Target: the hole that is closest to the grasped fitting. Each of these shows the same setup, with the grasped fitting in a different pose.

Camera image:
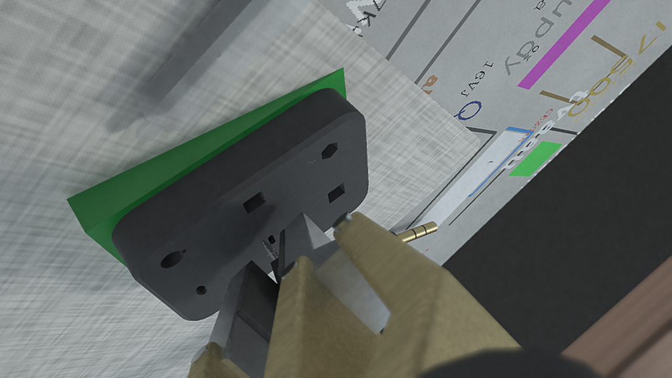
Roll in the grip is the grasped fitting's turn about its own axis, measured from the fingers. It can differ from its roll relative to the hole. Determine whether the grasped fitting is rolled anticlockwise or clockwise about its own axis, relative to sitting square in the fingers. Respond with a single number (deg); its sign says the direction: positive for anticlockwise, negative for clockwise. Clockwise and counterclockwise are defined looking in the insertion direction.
-24.4
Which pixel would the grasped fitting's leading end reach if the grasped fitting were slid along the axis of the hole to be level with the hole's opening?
(259, 235)

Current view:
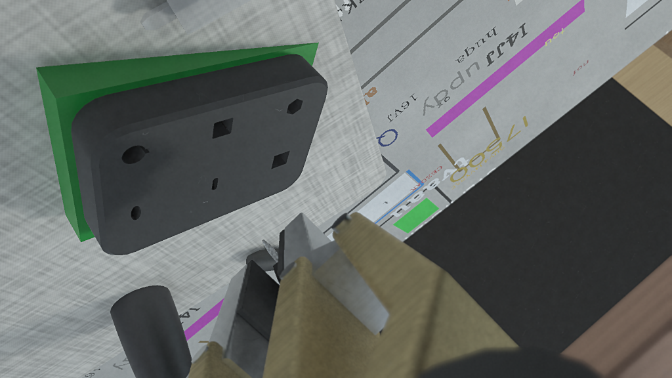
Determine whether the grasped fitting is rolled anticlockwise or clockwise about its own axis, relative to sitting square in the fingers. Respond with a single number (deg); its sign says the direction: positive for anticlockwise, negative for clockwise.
-20.7
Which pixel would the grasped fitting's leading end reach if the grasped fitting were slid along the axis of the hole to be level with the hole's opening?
(215, 178)

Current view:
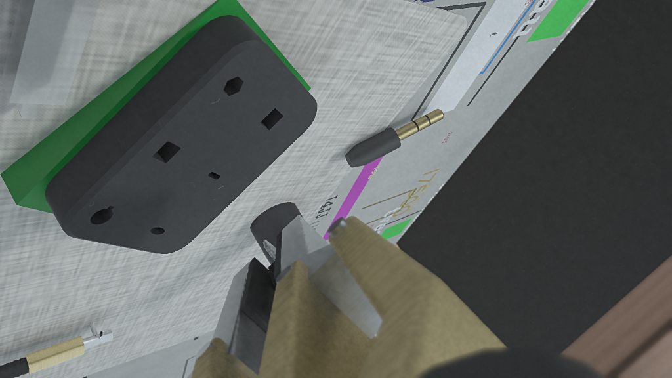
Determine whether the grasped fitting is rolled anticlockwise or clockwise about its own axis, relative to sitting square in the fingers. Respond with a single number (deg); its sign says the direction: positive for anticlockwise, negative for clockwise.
0.0
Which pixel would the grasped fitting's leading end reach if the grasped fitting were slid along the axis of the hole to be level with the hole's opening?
(214, 175)

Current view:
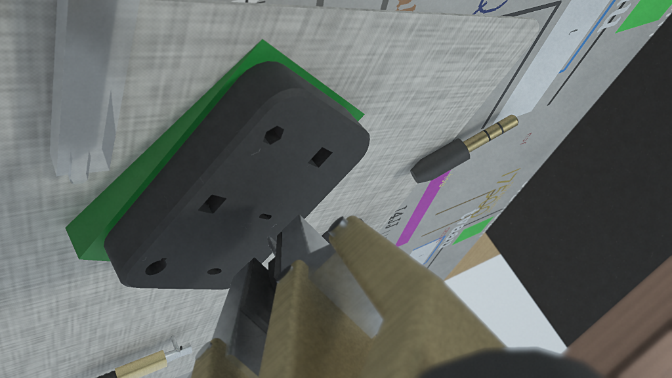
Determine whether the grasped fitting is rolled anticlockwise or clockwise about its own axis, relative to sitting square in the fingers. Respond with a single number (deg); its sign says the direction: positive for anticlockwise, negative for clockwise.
+1.1
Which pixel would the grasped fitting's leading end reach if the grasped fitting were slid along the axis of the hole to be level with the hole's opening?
(255, 217)
